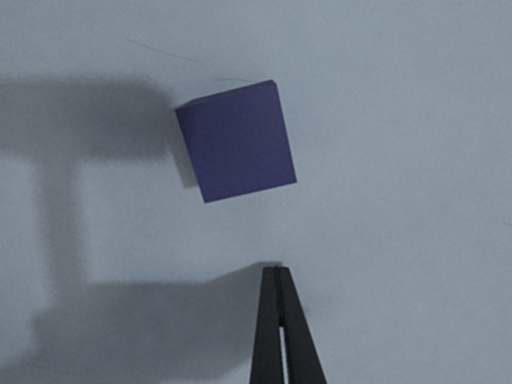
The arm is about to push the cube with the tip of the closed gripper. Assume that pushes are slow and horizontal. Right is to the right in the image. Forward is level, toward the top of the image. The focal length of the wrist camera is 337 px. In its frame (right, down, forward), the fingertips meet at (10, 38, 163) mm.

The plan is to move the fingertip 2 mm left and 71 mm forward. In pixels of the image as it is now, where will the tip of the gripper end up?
(275, 122)

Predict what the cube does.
It slides, and turns counterclockwise by about 35° (seen from above).
